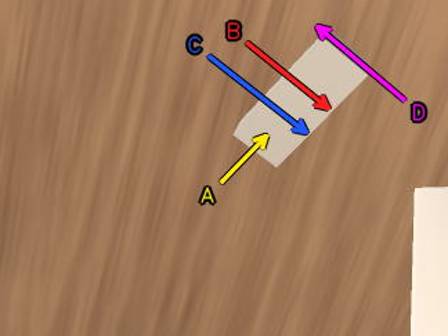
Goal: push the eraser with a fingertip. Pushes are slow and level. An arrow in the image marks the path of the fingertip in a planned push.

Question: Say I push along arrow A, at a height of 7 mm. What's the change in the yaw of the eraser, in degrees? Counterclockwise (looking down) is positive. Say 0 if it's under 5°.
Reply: 0
